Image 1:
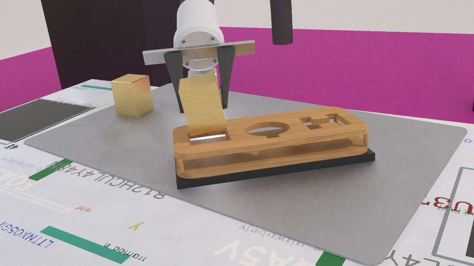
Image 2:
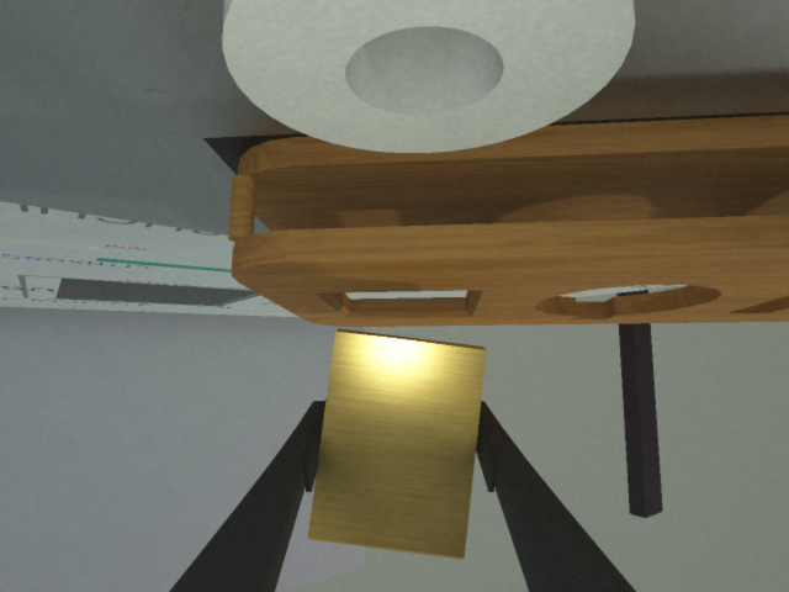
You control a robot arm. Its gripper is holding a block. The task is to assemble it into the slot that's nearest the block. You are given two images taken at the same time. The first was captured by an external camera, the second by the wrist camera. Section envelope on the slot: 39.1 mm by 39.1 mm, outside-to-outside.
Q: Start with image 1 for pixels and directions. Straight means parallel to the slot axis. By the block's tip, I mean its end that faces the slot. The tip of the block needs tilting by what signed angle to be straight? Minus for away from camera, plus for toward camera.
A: +6°
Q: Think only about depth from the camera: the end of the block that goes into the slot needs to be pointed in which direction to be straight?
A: Toward the camera
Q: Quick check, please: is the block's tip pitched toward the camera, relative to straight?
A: No
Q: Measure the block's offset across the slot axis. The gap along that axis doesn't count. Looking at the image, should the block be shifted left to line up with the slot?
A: Yes
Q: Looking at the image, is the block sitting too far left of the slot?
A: No
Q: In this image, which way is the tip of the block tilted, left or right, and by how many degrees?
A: Right, 7 degrees
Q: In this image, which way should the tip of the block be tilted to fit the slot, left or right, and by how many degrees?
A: Left, 7 degrees
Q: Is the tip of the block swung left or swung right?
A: It's swung right.
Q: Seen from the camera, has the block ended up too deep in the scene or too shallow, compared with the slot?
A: Too deep
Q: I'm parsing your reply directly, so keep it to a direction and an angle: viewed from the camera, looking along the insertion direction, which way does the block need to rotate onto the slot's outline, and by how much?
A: counterclockwise 5°
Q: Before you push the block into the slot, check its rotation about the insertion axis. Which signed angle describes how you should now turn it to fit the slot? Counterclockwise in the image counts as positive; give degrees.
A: +5°
